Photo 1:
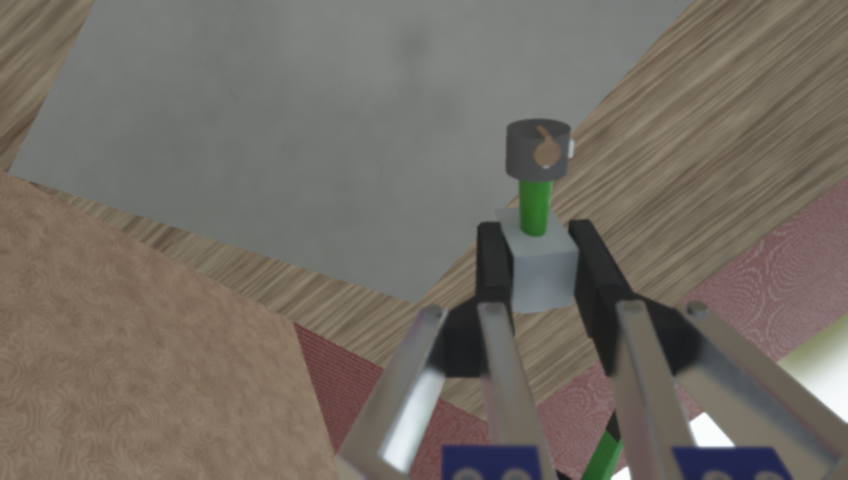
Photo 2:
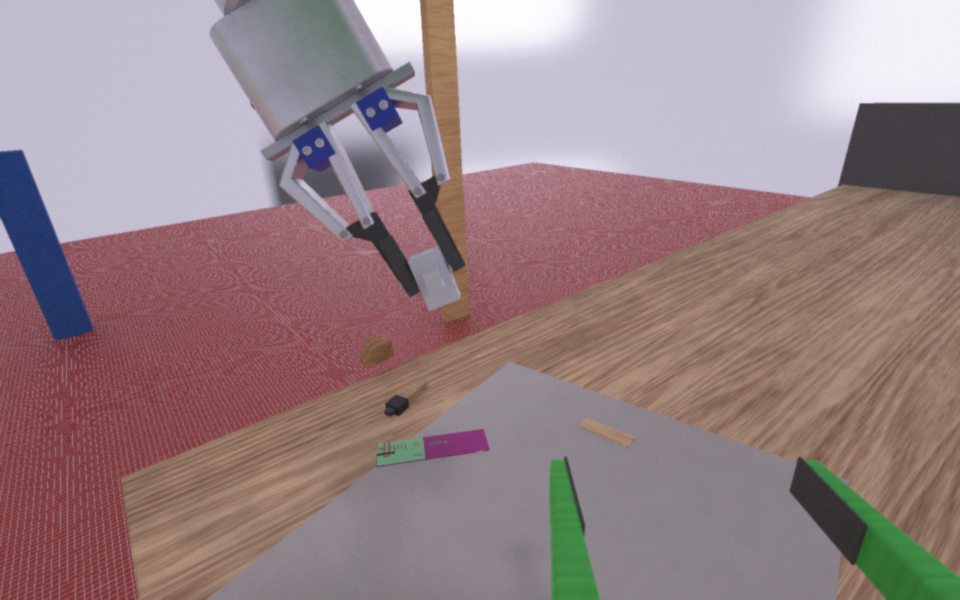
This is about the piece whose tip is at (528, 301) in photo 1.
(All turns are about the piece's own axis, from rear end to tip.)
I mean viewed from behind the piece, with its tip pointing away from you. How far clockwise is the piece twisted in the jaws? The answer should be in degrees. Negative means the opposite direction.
-8

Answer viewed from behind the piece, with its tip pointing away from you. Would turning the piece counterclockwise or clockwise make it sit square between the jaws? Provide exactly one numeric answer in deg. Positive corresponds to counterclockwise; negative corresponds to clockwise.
-8

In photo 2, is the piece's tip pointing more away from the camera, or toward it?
Toward
